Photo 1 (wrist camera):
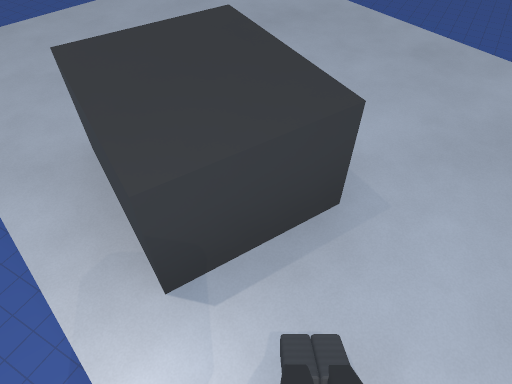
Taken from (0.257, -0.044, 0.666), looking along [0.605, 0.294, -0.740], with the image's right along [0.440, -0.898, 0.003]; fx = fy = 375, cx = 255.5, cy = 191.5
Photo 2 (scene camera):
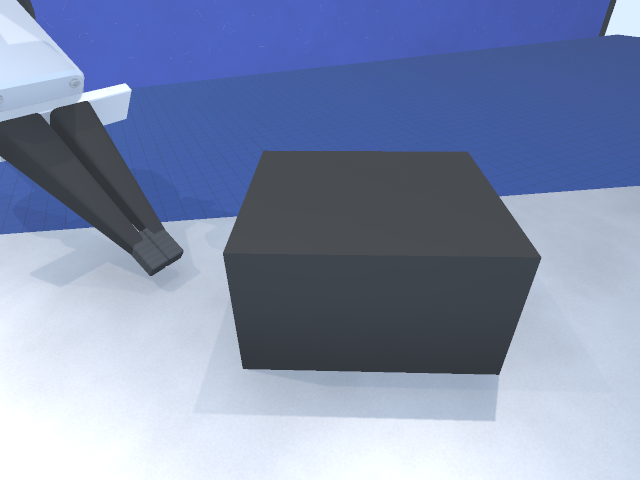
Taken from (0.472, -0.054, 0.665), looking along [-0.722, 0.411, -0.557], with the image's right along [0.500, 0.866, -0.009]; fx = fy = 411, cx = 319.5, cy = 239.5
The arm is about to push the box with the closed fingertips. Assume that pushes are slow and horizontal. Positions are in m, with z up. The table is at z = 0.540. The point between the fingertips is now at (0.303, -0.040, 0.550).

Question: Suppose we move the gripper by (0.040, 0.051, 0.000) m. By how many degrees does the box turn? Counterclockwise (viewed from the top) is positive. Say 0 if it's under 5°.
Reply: 0

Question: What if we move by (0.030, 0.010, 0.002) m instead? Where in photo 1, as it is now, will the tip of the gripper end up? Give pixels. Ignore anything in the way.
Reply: (312, 252)

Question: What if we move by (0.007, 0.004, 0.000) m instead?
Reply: (305, 319)
